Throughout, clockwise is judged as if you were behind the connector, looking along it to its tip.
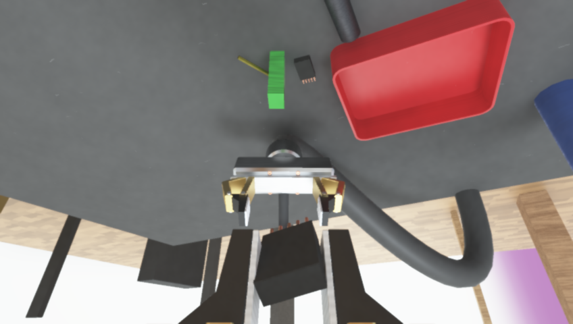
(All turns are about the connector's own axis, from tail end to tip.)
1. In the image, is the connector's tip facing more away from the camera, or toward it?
Away
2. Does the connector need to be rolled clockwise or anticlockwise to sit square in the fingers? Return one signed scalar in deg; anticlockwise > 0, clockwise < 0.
-19
